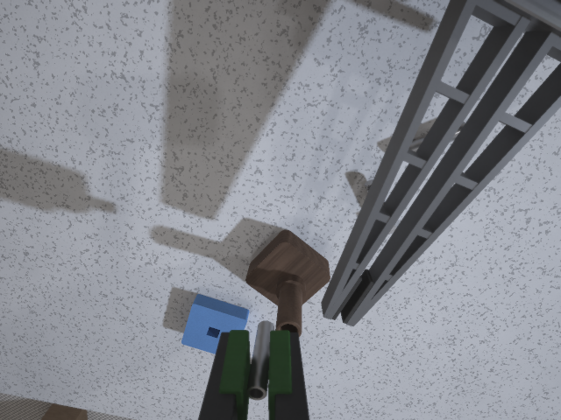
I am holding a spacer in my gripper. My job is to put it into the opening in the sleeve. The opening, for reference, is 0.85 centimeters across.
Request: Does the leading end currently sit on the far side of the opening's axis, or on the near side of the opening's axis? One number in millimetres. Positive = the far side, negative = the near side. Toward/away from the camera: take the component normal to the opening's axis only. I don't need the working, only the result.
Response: -11
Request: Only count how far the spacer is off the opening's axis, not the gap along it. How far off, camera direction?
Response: 11 mm too close to the camera.
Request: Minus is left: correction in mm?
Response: 10 mm
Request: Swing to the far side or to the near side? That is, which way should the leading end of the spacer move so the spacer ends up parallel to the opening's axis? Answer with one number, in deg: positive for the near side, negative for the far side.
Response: 0
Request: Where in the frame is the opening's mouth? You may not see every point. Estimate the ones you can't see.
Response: (288, 331)
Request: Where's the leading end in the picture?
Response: (266, 327)
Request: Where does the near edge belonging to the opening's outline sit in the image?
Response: (289, 324)
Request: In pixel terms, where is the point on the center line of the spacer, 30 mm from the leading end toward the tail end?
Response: (256, 390)
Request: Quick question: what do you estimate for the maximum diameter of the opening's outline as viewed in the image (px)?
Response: 18 px
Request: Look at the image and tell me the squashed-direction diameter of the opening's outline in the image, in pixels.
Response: 14 px
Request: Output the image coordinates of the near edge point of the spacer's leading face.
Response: (266, 320)
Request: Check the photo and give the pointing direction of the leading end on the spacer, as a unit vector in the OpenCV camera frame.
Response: [0.07, -0.39, 0.92]
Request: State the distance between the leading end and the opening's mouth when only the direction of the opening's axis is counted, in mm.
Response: 10 mm
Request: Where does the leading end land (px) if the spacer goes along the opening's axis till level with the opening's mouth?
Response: (268, 311)
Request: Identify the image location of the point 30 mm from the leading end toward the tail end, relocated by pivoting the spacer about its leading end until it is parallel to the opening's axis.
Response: (256, 390)
